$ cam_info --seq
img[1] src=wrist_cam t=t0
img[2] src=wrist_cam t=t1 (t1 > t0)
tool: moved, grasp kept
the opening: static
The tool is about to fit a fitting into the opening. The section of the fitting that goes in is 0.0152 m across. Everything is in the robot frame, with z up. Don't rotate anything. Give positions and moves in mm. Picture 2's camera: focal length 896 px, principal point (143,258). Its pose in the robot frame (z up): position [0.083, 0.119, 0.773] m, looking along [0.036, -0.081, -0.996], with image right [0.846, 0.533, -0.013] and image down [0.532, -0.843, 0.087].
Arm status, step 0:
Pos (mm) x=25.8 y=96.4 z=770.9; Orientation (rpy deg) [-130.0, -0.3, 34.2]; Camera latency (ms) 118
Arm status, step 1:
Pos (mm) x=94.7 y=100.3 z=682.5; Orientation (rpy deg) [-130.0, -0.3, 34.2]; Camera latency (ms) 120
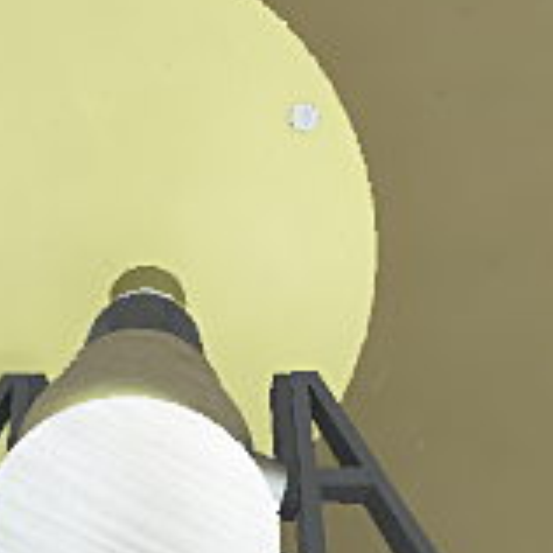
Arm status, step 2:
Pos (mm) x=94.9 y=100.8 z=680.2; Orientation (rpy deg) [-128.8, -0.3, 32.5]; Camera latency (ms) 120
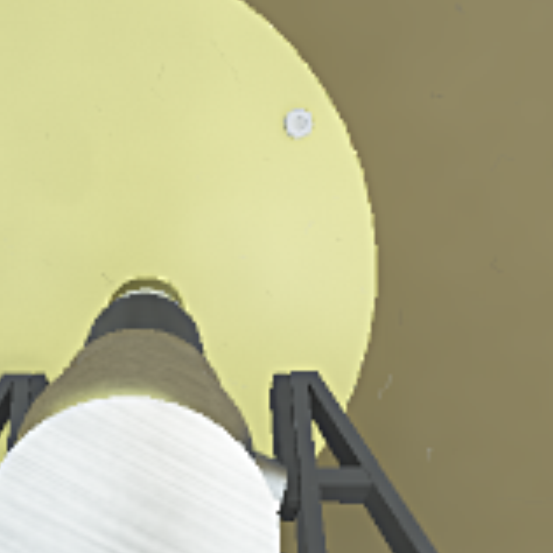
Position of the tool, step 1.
x=94.7 y=100.3 z=682.5
